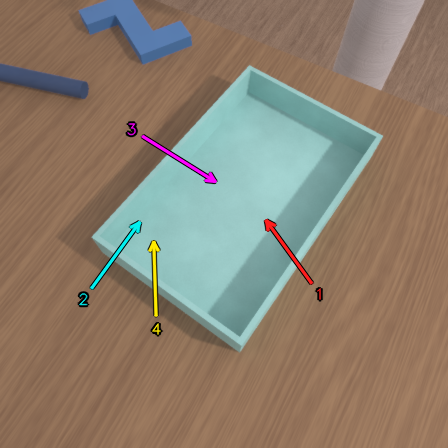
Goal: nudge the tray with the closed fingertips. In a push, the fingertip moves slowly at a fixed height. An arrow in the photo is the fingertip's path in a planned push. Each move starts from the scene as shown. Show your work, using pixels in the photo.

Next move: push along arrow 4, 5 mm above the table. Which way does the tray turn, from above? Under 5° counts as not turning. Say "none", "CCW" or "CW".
Center of mass: [244, 197]
Path: [156, 315] to [153, 242]
Looking along the push, its line passes 75 mm left of the center of mass.
Pushing on the left turns it clockwise.
Answer: CW

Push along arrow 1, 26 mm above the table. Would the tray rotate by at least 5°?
Center of mass: [244, 197]
Path: [311, 282] to [266, 221]
Looking along the push, its line passes 3 mm left of the center of mass.
That leaves almost no lever to turn it.
Answer: No.
